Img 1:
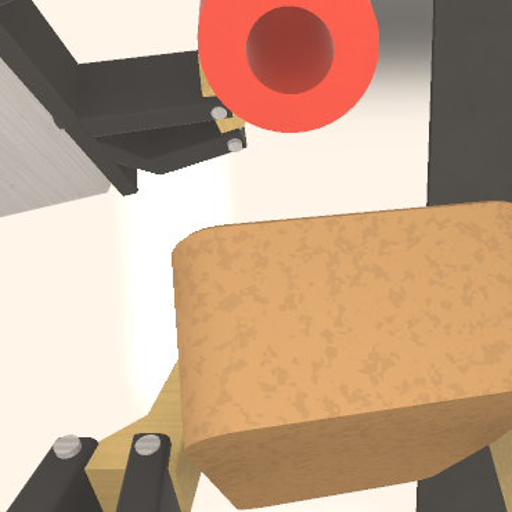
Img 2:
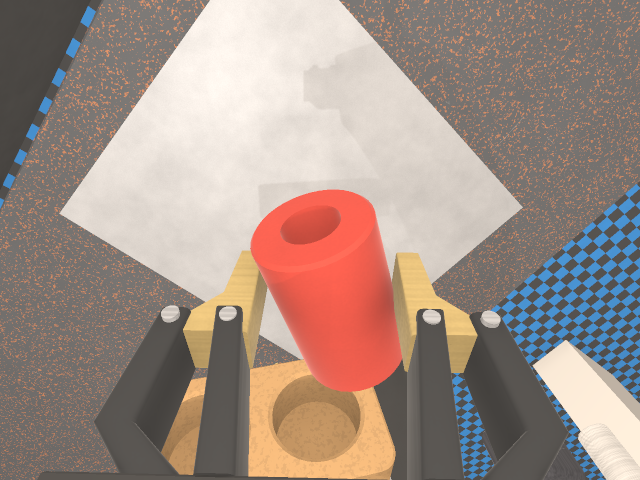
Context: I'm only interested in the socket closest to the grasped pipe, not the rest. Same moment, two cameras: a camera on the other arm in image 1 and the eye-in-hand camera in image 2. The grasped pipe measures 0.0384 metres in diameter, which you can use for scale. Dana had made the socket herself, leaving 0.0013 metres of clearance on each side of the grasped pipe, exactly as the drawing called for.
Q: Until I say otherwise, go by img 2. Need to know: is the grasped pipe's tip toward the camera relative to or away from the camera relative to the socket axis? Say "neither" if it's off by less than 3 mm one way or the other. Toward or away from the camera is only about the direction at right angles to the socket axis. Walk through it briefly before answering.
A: Img 2: tip at (354, 345), socket at (316, 411)
Img 1: tip at (290, 52), socket at (345, 293)
Let g be the gap along the axis, d the offset away from img 2's camera, and s the offset to the right in img 2
s ≈ 14.8 mm
In img 2 it looks 22.8 mm out along the axis: 0.48 g + 0.88 d - 0.07 s = 22.8
In img 1 it looks 52.5 mm out along the axis: 0.91 g + 0.03 d + 0.42 s = 52.5
Solving: g = 50.9 mm, d = -0.7 mm
=> neither

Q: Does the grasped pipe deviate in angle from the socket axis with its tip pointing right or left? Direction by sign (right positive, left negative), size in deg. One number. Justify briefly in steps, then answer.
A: Tip at (354, 345)
50 mm back along its center line: (318, 246)
If it were straight, that would be at (362, 242)
The difference has a component of 44.2 px left
At about 3.28 px/mm, that's 44.2 / 3.28 = 13.5 mm
Its back end leans asin(13.5 / 50) = 16° that way, so its tip points right
=> +16
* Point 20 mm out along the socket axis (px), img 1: (329, 211)
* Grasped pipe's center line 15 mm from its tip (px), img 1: (286, 20)
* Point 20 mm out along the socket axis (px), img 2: (316, 387)
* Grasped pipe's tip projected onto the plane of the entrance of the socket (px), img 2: (348, 414)
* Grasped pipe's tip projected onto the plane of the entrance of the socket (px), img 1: (328, 261)

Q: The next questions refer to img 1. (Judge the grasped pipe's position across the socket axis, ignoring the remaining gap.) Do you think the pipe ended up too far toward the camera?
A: Yes

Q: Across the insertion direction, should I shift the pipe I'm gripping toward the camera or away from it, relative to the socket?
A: I should shift it away from the camera.
